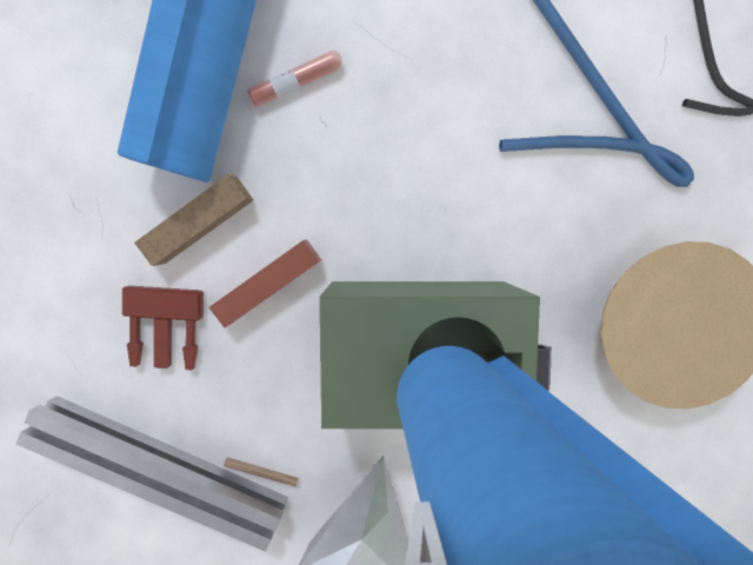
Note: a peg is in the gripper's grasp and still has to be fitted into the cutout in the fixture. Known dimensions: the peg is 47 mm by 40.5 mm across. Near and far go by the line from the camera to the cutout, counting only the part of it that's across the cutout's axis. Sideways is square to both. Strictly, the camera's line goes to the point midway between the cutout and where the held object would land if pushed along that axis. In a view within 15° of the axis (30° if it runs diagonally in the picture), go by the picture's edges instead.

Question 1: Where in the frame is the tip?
[447, 395]
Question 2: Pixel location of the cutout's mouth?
[457, 365]
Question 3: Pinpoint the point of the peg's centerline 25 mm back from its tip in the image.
[461, 419]
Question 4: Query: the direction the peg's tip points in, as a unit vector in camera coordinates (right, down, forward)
[-0.04, -0.09, 1.00]
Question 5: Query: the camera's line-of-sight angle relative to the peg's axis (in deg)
22
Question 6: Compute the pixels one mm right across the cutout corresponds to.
2.4
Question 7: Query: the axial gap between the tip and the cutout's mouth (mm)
9.5
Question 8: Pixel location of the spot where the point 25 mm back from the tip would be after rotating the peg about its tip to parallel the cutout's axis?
[458, 421]
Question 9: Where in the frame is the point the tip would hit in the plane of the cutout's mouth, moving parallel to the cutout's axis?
[443, 386]
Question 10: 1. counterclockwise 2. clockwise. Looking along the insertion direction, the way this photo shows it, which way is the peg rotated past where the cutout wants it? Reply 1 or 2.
1
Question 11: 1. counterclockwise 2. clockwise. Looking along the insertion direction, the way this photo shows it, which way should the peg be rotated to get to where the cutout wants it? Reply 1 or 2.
2
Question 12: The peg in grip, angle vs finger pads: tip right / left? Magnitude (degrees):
2° left
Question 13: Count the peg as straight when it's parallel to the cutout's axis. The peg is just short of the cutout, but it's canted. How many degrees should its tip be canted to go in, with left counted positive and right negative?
-3°
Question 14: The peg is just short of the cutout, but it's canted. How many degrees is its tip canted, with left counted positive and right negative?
+3°
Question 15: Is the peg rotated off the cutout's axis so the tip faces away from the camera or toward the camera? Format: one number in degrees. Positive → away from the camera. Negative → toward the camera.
+1
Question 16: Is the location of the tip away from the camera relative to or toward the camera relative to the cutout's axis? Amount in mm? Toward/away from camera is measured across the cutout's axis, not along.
5.8 mm away
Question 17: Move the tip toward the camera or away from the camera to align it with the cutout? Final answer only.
toward
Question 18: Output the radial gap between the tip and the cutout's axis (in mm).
10.7
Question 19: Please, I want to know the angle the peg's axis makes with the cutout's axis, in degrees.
3
